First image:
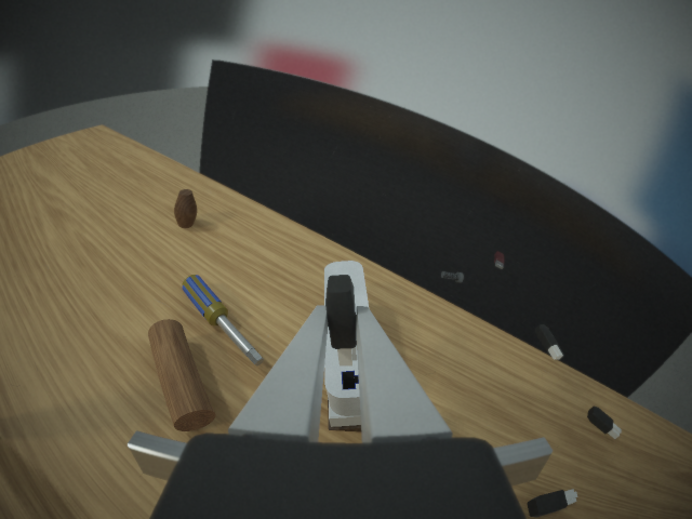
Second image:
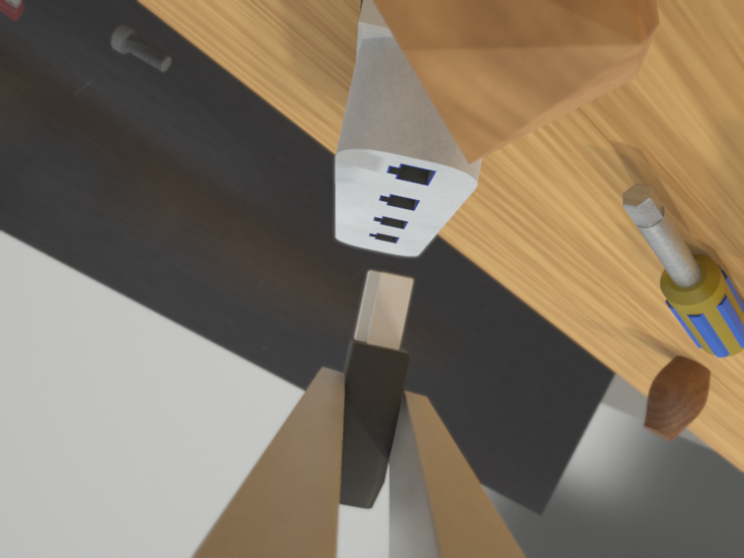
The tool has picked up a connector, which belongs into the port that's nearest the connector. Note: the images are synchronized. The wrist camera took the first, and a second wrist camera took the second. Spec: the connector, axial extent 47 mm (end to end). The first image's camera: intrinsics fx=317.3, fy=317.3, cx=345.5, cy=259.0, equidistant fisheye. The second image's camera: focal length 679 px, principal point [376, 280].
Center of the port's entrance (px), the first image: [348, 380]
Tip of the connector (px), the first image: [346, 357]
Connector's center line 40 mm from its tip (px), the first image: [340, 297]
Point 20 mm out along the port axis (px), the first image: [346, 360]
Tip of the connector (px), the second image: [394, 275]
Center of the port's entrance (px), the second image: [415, 175]
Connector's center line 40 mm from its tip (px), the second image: [355, 461]
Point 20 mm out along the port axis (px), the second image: [396, 265]
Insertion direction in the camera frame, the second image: [0.20, -0.97, 0.11]
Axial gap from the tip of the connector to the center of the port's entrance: 22 mm
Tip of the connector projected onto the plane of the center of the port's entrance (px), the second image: [415, 175]
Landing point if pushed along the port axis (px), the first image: [348, 380]
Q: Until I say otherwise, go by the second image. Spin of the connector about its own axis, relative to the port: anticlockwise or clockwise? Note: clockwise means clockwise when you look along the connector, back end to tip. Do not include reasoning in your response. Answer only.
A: Clockwise
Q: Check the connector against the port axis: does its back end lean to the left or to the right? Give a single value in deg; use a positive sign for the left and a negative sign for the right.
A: 0.3
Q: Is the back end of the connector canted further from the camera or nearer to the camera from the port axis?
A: Further
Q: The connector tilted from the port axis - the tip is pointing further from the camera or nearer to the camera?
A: Nearer
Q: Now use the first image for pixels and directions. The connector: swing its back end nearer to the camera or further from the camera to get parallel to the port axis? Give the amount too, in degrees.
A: Nearer, 5.3°
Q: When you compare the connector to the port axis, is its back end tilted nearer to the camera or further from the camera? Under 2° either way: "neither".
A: Further
